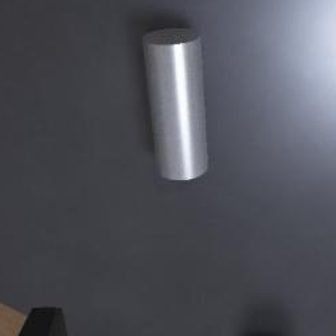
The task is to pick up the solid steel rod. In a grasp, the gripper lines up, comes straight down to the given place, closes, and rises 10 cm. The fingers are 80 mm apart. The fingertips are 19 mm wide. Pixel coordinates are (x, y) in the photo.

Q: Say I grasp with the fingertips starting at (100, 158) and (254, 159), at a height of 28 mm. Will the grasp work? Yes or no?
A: No
